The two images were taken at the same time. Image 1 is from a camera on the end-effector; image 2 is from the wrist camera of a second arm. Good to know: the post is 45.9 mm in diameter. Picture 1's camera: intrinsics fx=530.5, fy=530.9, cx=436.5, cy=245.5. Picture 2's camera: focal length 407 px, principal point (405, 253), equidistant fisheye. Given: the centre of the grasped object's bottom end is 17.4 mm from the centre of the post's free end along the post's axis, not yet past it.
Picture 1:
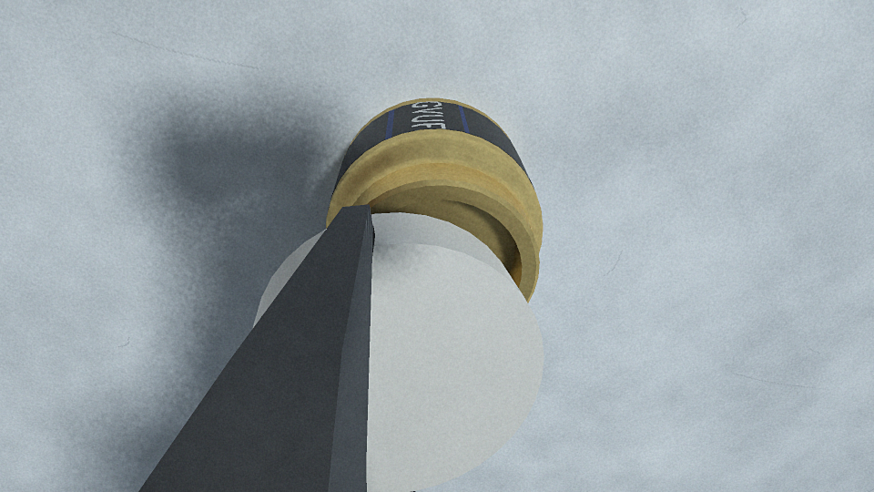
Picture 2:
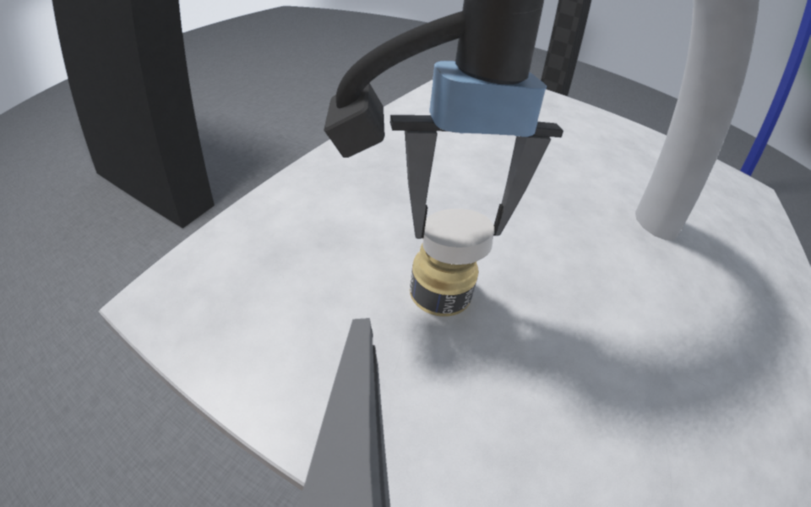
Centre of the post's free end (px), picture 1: (437, 276)
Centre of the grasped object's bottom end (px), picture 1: (392, 336)
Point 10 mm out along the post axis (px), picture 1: (439, 303)
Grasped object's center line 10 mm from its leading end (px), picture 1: (397, 366)
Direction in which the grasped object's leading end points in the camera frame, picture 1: [-0.16, -0.39, 0.91]
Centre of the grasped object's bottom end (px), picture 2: (457, 243)
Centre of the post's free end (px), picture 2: (449, 251)
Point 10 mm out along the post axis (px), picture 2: (451, 242)
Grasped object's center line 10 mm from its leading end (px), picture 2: (457, 231)
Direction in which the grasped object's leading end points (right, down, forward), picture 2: [0.05, 0.81, 0.59]
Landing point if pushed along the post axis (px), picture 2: (453, 260)
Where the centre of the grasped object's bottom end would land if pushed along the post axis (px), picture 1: (395, 285)

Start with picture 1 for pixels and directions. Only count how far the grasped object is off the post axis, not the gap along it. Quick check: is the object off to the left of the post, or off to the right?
It's off to the left.

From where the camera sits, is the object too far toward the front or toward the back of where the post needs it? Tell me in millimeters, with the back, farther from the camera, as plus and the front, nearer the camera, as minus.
+2.3 mm

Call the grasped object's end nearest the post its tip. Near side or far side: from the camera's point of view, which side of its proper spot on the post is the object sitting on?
Far side

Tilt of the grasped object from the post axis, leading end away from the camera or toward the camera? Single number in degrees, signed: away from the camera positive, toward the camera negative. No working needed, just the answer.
7

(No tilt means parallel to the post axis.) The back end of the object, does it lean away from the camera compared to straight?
No

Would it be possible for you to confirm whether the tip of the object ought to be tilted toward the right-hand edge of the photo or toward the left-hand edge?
It ought to be tilted toward the right-hand edge.

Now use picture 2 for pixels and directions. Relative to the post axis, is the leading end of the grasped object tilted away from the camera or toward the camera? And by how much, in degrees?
Toward, 5°
